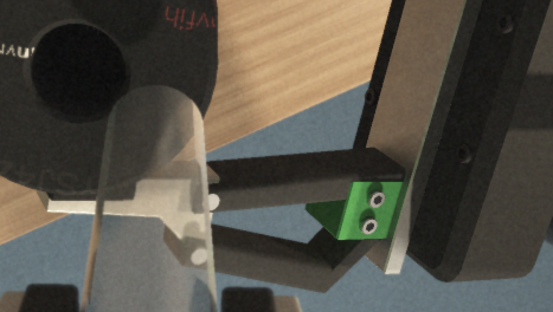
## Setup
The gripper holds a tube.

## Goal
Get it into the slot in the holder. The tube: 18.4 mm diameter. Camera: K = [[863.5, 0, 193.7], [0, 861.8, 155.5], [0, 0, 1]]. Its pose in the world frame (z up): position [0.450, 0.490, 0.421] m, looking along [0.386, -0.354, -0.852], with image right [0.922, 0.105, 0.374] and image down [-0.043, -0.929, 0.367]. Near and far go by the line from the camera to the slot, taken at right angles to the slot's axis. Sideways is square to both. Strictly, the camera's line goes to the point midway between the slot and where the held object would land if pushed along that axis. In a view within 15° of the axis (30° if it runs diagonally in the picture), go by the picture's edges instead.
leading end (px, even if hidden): [155, 126]
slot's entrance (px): [76, 72]
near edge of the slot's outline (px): [92, 28]
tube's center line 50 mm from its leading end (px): [150, 282]
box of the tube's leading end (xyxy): [112, 87, 198, 164]
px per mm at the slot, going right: 5.1
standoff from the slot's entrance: 8.6 mm
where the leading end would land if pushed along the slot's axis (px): [158, 113]
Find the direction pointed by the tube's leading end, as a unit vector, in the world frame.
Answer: [0.34, 0.12, -0.93]
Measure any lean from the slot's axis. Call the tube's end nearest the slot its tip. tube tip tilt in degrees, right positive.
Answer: -5
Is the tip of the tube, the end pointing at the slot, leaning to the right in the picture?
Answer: No
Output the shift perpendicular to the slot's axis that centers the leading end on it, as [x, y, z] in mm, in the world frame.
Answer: [-15.5, 6.7, -6.7]
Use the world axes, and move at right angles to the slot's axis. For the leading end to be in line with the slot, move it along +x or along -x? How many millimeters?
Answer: -x, 15.5 mm
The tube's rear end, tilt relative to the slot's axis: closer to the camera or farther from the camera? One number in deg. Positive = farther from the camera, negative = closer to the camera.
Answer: 6
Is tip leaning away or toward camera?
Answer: toward
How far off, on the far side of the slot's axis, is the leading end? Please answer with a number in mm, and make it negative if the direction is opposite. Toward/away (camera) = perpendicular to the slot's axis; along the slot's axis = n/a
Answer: 2.0
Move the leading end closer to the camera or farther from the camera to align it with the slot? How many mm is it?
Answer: closer, 2.0 mm
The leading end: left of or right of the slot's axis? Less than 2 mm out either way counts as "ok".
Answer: right
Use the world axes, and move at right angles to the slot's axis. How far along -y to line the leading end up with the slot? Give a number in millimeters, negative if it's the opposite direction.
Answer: -6.7
